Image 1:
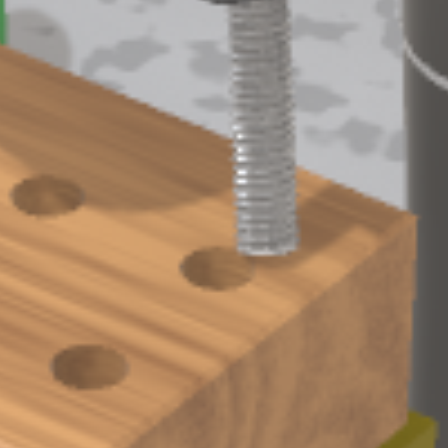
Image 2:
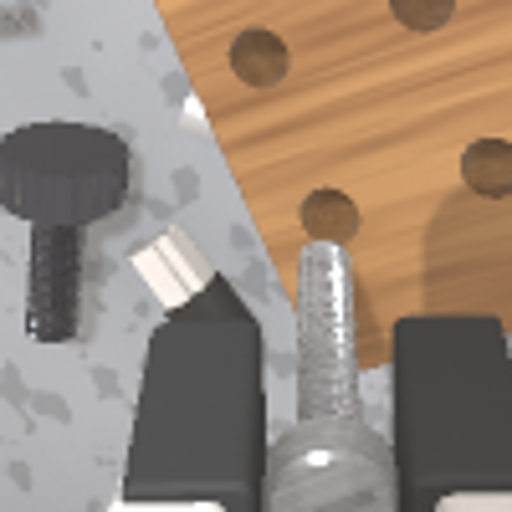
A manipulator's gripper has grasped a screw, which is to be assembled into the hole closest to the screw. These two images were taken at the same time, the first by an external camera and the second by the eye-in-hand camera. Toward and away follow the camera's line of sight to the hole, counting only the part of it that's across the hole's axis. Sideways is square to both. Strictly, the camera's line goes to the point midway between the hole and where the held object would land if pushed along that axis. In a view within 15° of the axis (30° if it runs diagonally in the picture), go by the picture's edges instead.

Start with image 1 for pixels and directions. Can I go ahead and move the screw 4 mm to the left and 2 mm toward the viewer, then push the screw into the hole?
Not yet. Swing the screw's back end 4 degrees to the right and 17 degrees toward the viewer, pivoting on its tip. Then make that move, and push it straight in.
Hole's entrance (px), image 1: [218, 268]
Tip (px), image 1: [267, 247]
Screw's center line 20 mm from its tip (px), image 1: [259, 37]
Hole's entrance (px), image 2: [329, 216]
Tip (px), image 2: [324, 261]
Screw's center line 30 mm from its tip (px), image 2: [329, 451]
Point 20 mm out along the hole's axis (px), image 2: [274, 306]
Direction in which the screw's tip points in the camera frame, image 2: [-0.01, -0.35, 0.94]
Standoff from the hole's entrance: 1 mm
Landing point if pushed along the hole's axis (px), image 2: [326, 257]
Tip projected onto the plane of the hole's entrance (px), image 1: [267, 255]
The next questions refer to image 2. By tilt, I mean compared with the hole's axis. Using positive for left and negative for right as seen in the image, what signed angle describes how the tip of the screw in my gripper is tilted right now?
17°
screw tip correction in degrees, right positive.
17
